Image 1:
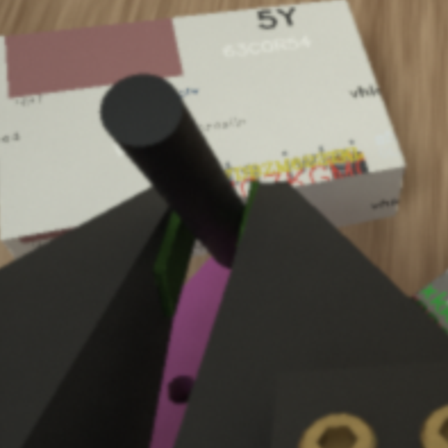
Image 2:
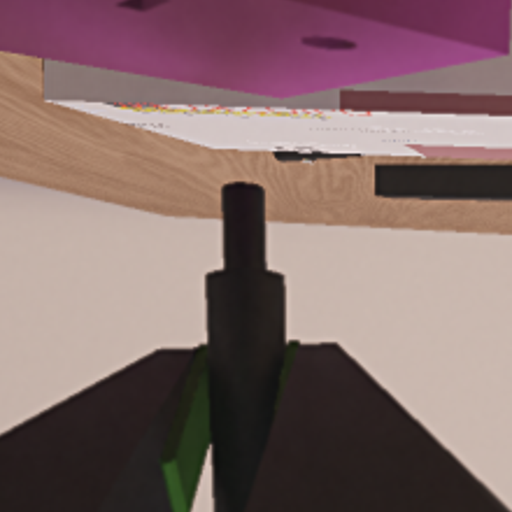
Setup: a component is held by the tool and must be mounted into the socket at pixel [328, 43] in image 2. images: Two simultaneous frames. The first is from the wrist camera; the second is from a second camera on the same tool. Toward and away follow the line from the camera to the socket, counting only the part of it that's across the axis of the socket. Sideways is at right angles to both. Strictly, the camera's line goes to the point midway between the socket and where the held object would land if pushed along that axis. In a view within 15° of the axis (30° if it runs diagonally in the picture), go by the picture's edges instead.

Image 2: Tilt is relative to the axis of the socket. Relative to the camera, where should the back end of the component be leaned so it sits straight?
Away from the camera

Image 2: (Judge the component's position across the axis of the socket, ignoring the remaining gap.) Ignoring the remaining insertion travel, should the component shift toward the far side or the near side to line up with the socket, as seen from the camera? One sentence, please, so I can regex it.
It should shift toward the near side.

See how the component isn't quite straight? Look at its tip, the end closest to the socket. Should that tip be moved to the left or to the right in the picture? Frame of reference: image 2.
Right

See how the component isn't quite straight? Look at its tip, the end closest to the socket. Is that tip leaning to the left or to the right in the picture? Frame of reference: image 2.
Left

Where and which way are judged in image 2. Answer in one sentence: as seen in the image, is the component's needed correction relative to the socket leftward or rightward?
Its needed correction is rightward.

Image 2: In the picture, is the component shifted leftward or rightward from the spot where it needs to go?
It's shifted leftward.

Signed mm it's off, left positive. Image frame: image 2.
8 mm
